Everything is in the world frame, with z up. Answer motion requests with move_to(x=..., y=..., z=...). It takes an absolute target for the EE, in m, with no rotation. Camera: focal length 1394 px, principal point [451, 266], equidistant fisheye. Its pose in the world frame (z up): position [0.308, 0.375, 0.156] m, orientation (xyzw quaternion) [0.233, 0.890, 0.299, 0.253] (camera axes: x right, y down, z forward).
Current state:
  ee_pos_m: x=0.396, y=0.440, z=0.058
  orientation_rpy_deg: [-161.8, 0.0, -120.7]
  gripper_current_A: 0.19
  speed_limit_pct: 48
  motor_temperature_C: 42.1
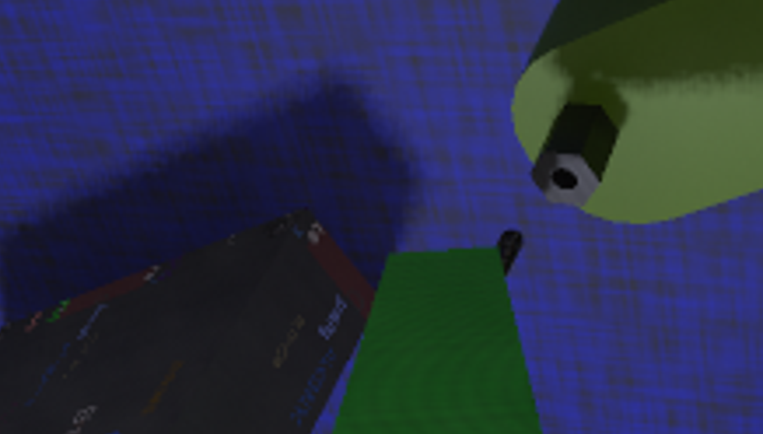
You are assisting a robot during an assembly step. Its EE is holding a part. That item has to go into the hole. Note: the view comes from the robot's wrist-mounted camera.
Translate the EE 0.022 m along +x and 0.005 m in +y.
move_to(x=0.418, y=0.445, z=0.058)
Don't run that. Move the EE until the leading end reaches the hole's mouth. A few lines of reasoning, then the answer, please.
Now at x=0.396, y=0.440, z=0.058
Move by x=-0.007, y=-0.002, z=-0.006
x: 0.396 - 0.007 = 0.389
y: 0.440 - 0.002 = 0.438
z: 0.058 - 0.006 = 0.052
=> move_to(x=0.389, y=0.438, z=0.052)
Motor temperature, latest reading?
42.1 C
